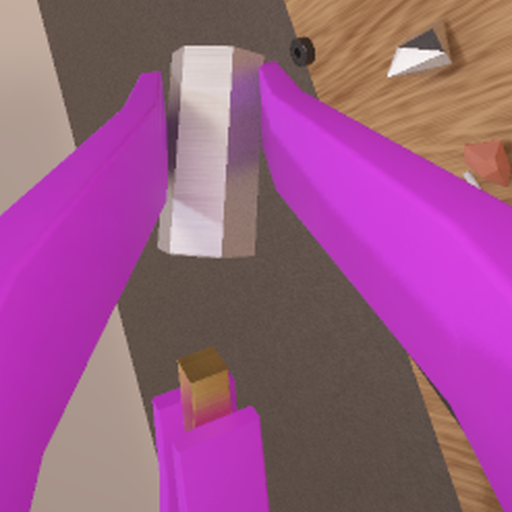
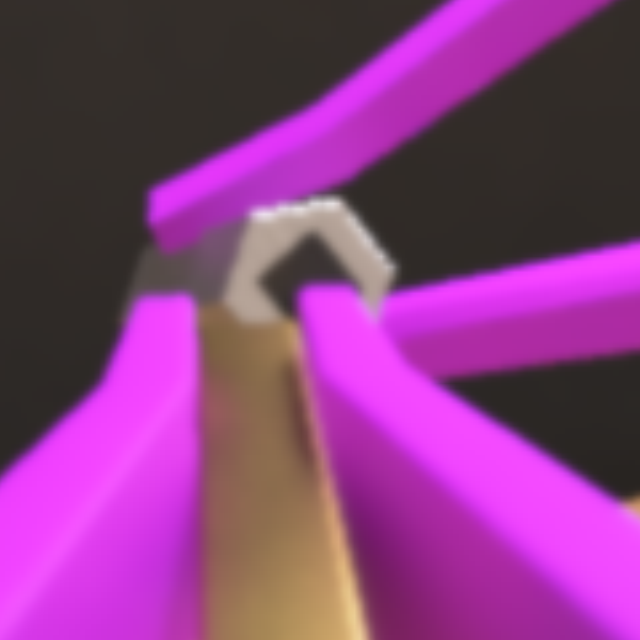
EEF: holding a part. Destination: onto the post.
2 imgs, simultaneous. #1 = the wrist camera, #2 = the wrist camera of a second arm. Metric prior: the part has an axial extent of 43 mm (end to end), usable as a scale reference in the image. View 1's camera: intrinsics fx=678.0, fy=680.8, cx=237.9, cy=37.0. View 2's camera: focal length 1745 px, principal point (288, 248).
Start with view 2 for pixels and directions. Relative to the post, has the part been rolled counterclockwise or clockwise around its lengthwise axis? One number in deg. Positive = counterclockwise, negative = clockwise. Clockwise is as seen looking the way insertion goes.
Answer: -35

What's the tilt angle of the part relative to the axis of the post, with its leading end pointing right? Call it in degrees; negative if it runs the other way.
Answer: 21

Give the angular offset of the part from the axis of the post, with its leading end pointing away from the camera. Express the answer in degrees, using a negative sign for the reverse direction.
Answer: -14

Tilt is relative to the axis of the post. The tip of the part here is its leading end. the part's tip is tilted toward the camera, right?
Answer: yes

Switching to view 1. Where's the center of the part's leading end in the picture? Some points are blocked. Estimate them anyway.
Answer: (205, 252)

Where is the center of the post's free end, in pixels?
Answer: (202, 364)

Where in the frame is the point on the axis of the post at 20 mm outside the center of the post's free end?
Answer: (195, 287)

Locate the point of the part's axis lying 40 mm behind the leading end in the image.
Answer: (216, 67)

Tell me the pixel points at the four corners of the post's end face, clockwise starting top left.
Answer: (176, 359), (213, 346), (229, 369), (190, 383)

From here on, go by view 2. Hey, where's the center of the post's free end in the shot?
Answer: (247, 370)

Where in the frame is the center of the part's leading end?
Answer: (310, 285)

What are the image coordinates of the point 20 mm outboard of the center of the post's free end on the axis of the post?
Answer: (241, 316)

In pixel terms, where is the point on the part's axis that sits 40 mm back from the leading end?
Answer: (200, 306)

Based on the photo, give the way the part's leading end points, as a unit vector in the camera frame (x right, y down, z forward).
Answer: [0.36, -0.09, -0.93]

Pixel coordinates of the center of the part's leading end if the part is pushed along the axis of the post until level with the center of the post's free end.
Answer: (333, 367)

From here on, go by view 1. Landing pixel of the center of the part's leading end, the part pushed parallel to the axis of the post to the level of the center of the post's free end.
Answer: (217, 385)
